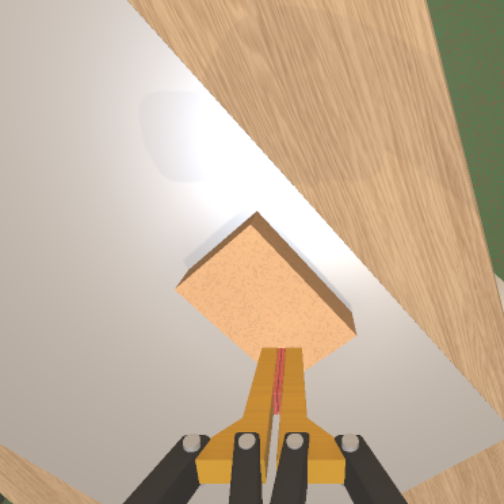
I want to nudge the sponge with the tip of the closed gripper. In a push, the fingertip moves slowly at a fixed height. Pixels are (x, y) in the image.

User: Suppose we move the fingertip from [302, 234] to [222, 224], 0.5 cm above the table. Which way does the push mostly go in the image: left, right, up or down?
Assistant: left

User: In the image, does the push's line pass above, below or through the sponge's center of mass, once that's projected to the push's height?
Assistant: Above it

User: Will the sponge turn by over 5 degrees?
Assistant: Yes
